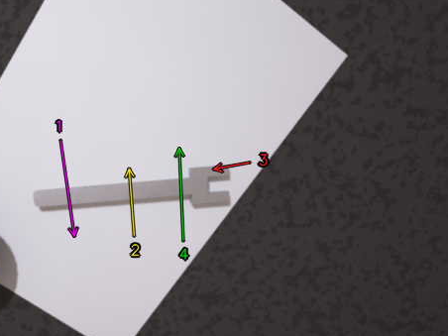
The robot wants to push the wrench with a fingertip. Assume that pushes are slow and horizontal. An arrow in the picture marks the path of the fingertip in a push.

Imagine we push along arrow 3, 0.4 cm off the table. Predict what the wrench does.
It slides along with almost no turn.
